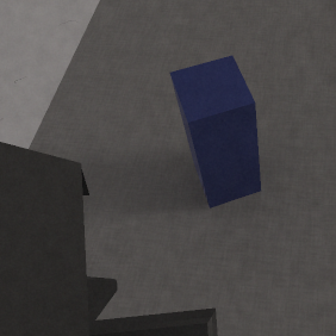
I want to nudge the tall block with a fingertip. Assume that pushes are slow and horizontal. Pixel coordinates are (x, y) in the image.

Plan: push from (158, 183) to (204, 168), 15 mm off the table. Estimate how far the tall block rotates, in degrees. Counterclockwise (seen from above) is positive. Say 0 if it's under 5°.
0

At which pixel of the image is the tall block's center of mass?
(220, 137)
